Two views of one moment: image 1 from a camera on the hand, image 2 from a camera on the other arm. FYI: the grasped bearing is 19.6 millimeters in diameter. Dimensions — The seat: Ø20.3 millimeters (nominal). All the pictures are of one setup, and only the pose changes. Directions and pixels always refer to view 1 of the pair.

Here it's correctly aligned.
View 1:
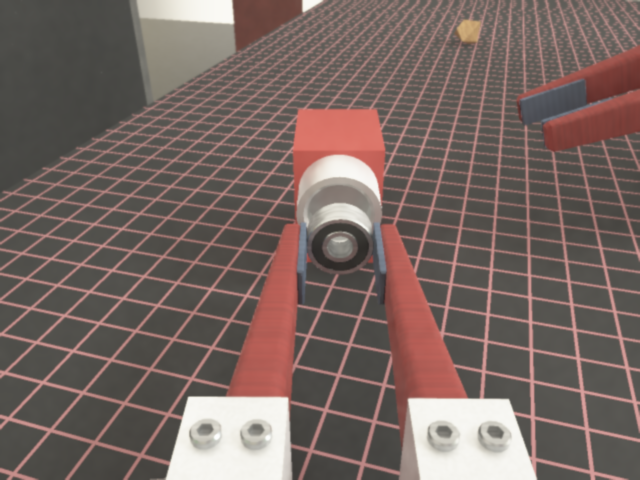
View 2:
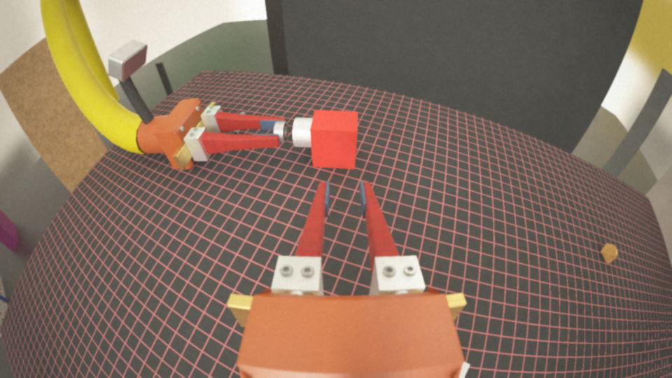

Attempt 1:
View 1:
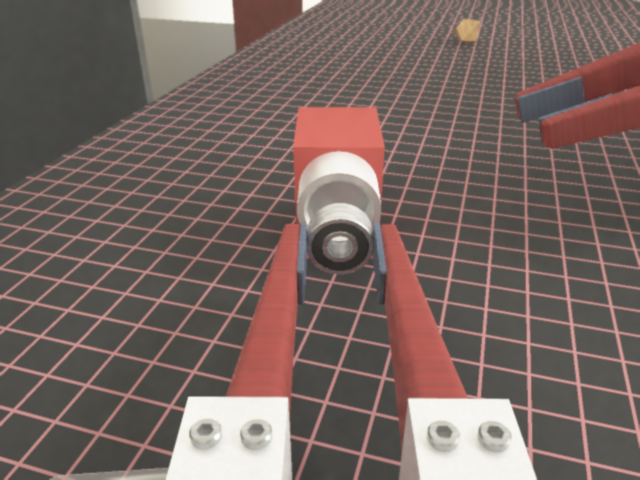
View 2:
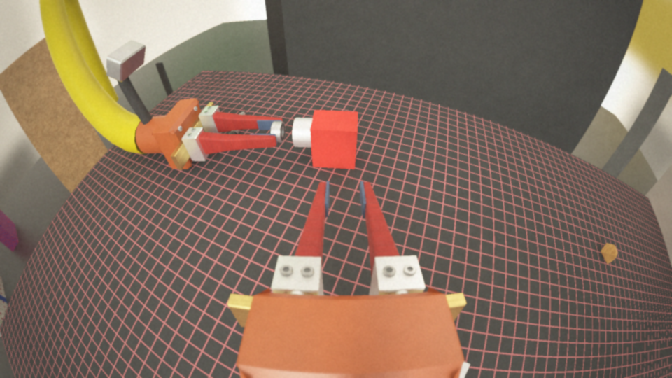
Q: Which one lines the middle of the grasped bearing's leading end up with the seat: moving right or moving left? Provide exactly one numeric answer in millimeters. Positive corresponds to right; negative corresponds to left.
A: 0.0
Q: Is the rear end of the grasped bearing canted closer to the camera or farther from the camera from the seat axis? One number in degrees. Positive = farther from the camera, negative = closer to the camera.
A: 0
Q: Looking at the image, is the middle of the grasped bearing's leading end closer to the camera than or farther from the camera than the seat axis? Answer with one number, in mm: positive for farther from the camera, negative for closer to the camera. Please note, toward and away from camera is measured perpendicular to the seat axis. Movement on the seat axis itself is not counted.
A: 0.0

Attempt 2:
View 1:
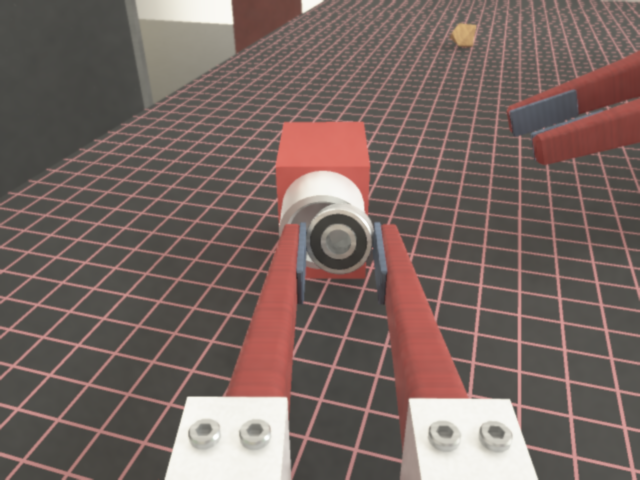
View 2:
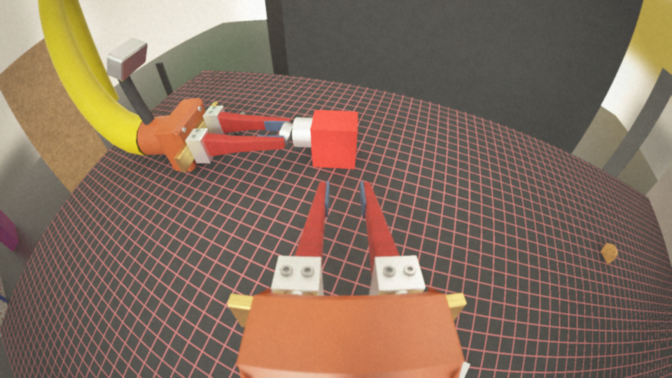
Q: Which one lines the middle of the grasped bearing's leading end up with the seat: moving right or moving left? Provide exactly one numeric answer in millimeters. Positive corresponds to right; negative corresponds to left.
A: -5.8
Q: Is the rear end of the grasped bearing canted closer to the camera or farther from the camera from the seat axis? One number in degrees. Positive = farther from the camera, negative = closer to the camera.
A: -19
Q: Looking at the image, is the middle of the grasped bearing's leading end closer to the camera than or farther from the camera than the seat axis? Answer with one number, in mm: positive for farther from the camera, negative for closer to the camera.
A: -1.5

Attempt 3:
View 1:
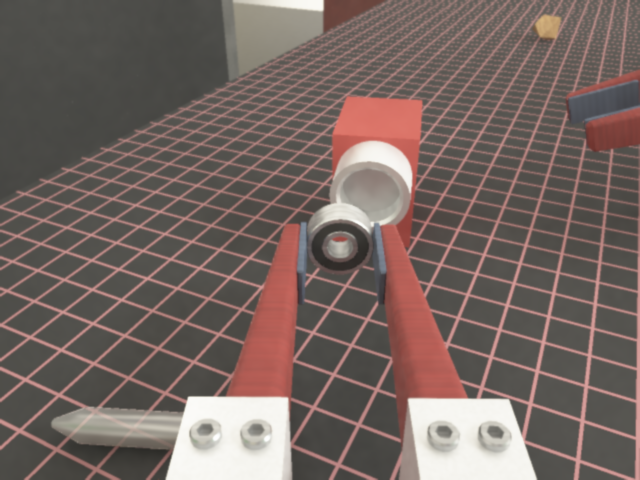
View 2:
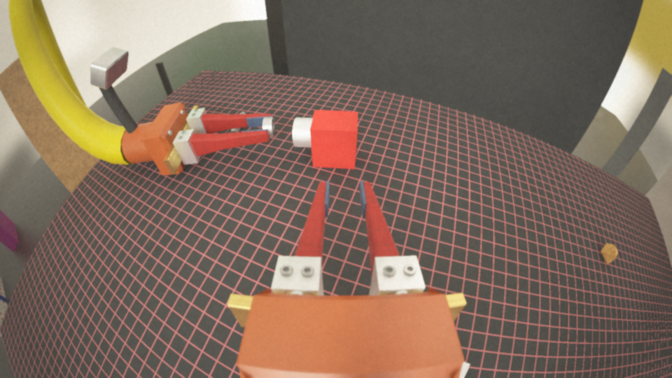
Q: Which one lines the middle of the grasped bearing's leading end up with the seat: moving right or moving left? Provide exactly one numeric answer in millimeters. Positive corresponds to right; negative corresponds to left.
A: 6.8
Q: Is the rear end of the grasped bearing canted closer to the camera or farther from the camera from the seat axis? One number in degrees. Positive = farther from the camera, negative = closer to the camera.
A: -2

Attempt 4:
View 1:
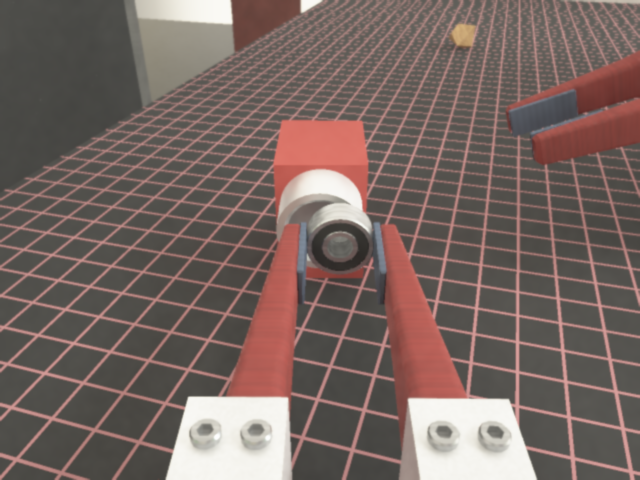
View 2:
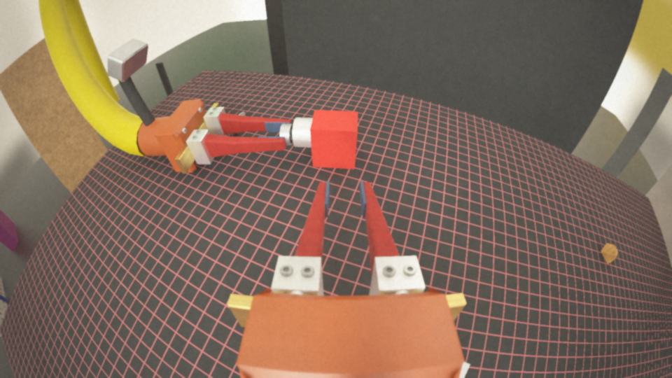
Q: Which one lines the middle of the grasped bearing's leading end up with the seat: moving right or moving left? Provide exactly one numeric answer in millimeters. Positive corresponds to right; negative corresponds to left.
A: -5.9
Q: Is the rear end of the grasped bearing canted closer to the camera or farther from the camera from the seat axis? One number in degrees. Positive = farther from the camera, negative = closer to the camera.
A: 0
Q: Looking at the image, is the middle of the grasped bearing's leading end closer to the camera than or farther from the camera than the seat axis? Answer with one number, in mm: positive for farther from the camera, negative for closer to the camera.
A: -1.7
